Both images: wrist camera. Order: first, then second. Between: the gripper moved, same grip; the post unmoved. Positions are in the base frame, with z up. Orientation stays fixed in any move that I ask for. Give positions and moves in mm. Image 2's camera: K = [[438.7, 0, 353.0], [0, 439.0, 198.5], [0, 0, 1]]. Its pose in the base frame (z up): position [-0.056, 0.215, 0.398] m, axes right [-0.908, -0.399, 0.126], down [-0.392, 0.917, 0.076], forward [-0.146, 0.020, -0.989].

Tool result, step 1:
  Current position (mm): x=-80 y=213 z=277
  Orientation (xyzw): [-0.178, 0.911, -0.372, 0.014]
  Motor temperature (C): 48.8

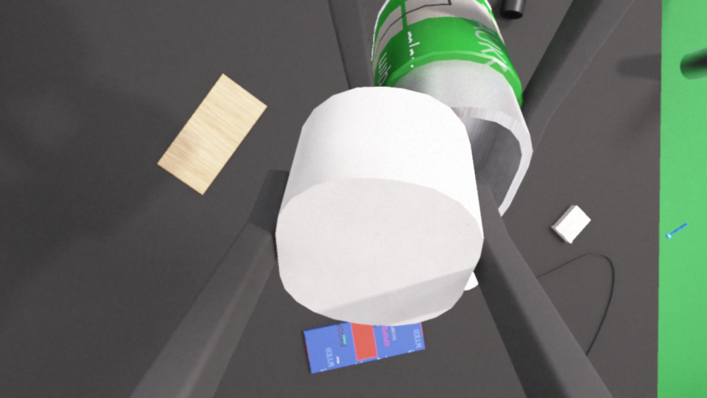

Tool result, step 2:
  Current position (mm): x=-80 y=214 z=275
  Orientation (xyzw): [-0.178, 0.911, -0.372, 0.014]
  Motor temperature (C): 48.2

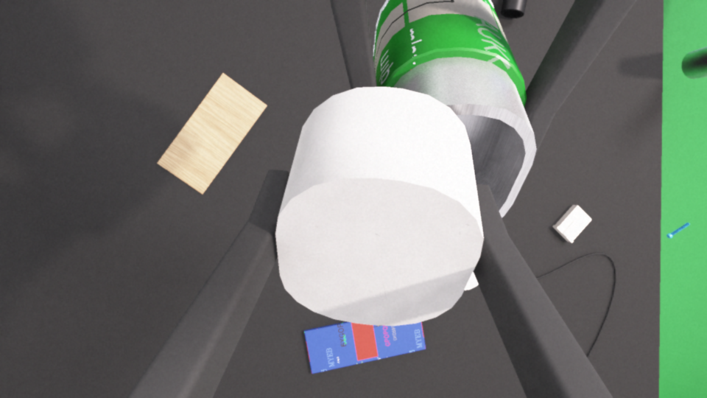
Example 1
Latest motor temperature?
48.2 C

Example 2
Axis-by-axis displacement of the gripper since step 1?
x=0 y=1 z=-2
